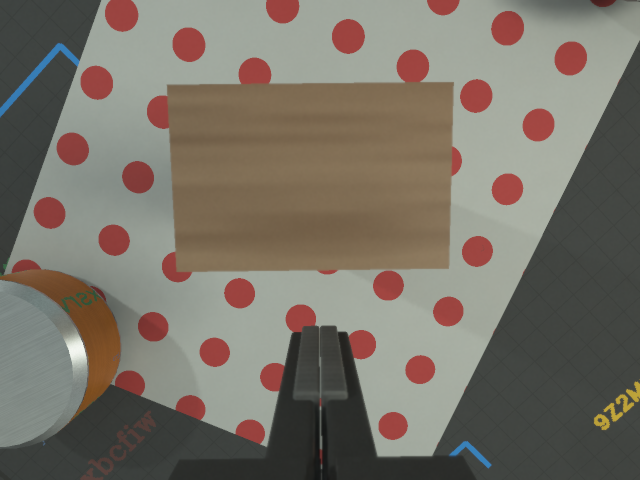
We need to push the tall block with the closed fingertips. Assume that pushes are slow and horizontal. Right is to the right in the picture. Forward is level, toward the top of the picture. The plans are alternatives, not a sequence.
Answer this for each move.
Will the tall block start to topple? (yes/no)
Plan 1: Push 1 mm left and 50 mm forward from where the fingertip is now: yes
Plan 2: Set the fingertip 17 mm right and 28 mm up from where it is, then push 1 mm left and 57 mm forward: yes
